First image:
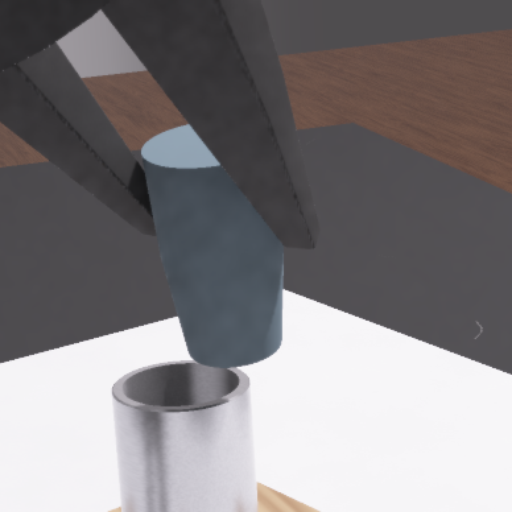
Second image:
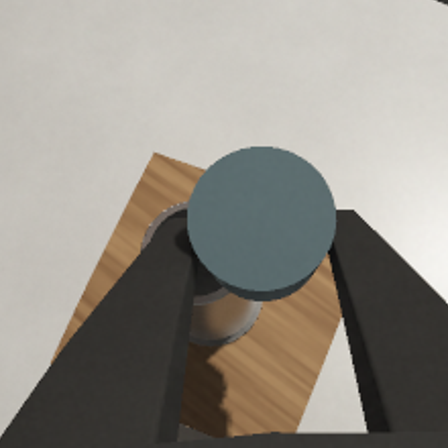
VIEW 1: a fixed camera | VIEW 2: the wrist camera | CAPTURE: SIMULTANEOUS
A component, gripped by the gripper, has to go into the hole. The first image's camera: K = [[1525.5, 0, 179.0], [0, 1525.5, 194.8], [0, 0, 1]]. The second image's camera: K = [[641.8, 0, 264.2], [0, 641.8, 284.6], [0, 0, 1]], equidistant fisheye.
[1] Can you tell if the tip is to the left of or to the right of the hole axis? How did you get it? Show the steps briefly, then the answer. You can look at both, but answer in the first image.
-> Tip at x=234, y=344, hole at x=180, y=384
Gap along the axis ≈ 14.5 mm
Pushed straight in, it lands at x=238, y=408
Its miss has a component of 56.4 px to the right
Scale that way ≈ 4.57 px/mm
Offset = 56.4 / 4.57 = 12.3 mm
Final answer: right
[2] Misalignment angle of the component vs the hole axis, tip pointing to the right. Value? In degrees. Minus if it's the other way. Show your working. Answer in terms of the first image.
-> Tip at x=234, y=344
30 mm back along its center line: x=217, y=214
If it were straight, that would be at x=226, y=207
The difference has a component of 9.3 px to the left
At about 4.87 px/mm, that's 9.3 / 4.87 = 1.9 mm
Its top leans asin(1.9 / 30) = 4° that way, so its tip points to the right
Final answer: +4
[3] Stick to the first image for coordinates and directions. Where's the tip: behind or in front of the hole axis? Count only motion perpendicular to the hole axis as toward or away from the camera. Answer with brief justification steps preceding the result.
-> The first image: tip at x=234, y=344, hole at x=180, y=384
The second image: tip at x=263, y=261, hole at x=195, y=250
Let g be the gap along the axis, d the offset away from the first image's camera, and s the offset to the right in the first image
s ≈ 12.4 mm
In the first image it looks 7.3 mm out along the axis: 0.93 g + 0.36 d - 0.01 s = 7.3
In the second image it looks -8.5 mm out along the axis: 0.36 g + 0.92 d + 0.16 s = -8.5
Solving: g = 14.6 mm, d = -17.1 mm
Final answer: in front
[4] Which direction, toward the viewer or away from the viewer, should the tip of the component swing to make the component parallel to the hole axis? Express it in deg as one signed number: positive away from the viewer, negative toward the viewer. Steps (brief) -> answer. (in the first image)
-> If it were straight, the component would be seen about 70° from end-on
It's seen about 63° from end-on
Its top leans 70 - 63 = 7° toward the viewer, so its tip points away from the viewer
Final answer: -7
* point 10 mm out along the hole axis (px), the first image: x=177, y=341
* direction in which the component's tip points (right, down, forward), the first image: [0.13, 0.92, 0.37]
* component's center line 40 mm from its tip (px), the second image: x=261, y=223
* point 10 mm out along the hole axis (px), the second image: x=190, y=238
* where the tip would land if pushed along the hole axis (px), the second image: x=264, y=278
